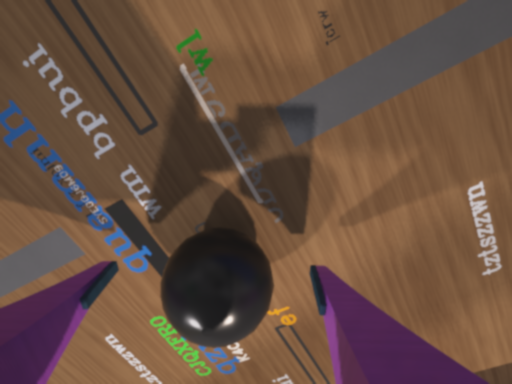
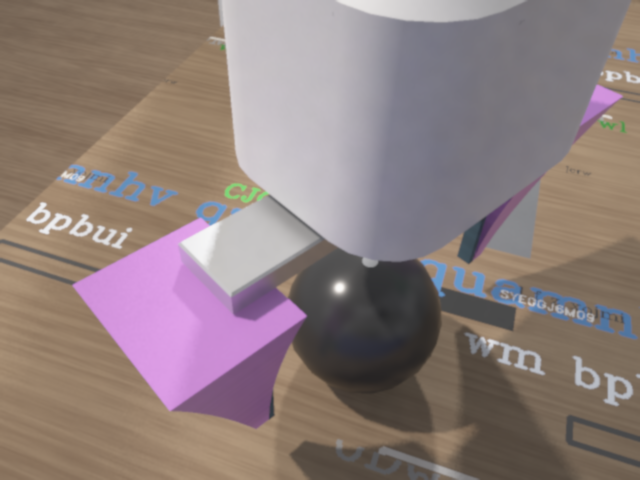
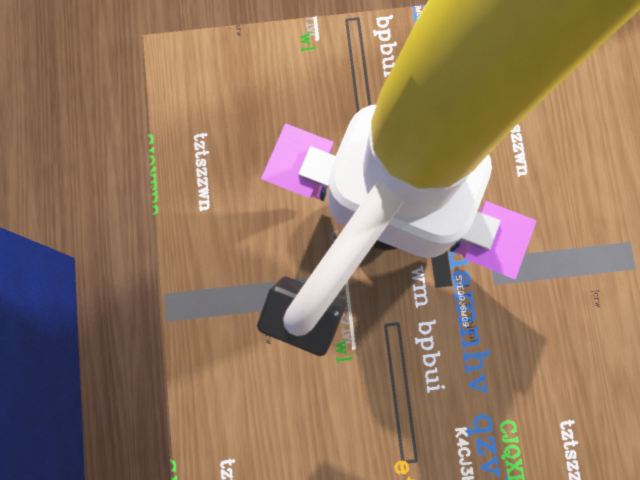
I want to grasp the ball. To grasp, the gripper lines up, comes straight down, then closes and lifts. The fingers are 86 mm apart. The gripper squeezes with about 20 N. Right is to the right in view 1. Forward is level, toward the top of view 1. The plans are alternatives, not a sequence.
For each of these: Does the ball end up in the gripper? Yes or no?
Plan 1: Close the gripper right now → Yes
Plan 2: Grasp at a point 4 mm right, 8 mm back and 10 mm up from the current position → Yes
